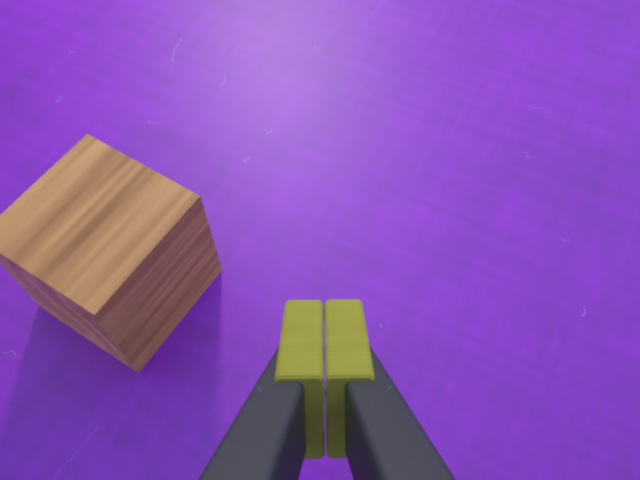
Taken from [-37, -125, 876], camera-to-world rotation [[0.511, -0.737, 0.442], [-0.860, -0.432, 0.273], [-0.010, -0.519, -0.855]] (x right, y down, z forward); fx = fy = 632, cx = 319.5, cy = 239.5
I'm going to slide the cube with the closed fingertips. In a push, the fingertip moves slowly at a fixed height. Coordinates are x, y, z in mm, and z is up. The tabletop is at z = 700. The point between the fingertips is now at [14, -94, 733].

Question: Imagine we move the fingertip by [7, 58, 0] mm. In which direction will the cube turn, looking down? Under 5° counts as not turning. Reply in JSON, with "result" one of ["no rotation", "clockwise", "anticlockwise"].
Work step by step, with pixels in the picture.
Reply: The push goes from [323, 333] to [154, 214].
In the picture, it goes mostly left.
The center of mass is at [113, 255]. Projected to the push's height, it's at [99, 231].
The push's line passes above the center of mass.
Pushing left, above the center of mass, turns it counterclockwise.
Answer: {"result": "anticlockwise"}
